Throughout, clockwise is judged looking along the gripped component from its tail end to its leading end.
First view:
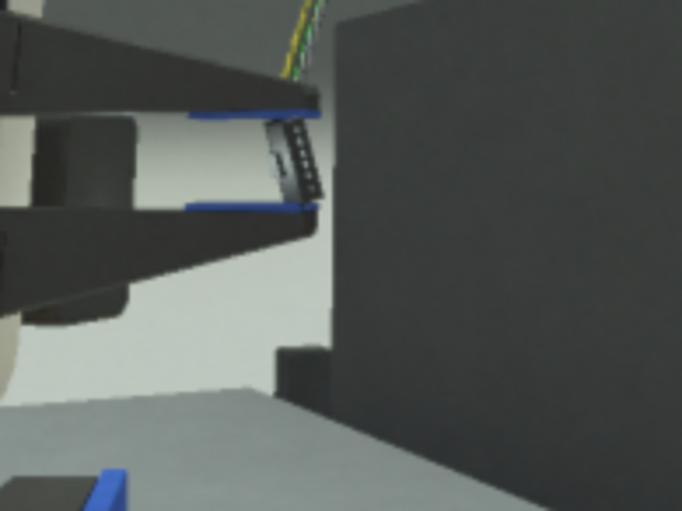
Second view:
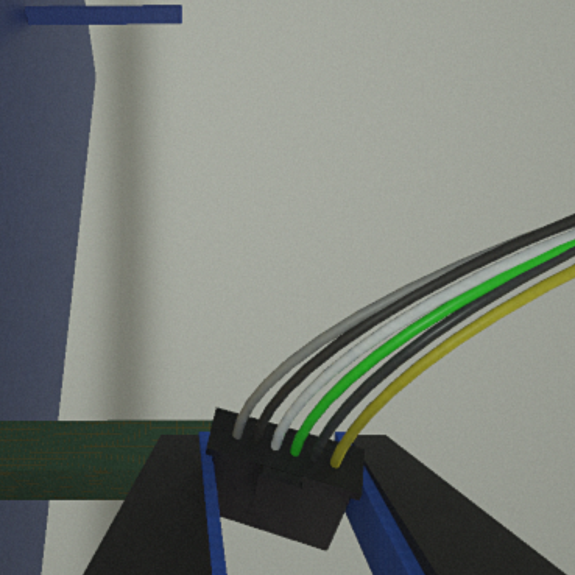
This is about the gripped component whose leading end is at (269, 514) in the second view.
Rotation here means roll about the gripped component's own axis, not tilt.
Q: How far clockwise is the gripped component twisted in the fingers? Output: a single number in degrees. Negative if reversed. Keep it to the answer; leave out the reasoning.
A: +17

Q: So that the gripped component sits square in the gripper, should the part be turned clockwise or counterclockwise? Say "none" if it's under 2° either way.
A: counterclockwise
